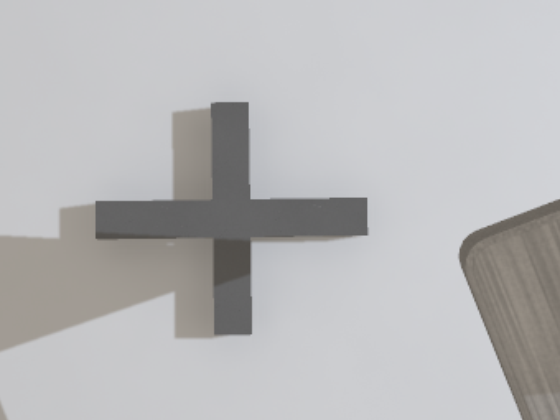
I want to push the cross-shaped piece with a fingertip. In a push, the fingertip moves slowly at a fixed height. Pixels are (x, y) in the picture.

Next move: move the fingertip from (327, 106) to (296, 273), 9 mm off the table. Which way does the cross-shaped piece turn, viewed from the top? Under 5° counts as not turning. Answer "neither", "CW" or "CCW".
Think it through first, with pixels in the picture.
In the picture, it goes mostly down.
The center of mass is at (231, 218).
The push's line passes right of the center of mass.
Pushing down, right of the center of mass, turns it clockwise.
Answer: CW
